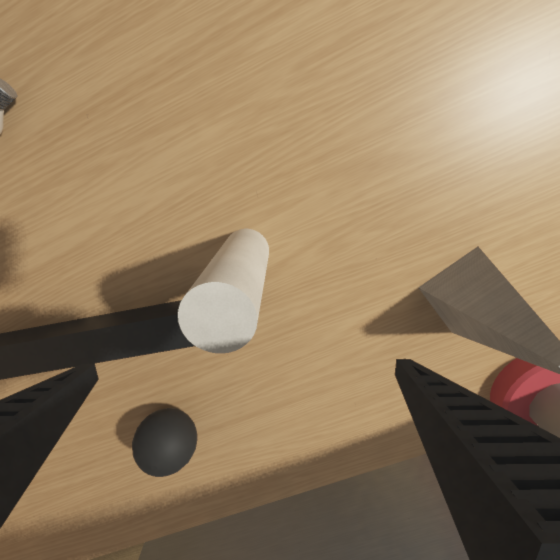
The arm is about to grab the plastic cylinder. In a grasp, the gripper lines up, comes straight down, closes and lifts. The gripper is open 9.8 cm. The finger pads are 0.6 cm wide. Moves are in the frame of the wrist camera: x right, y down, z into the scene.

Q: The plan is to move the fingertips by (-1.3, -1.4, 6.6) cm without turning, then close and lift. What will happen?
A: It's held firmly, and lifts cleanly.

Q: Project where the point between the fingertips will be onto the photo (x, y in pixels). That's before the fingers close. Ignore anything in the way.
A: (233, 307)
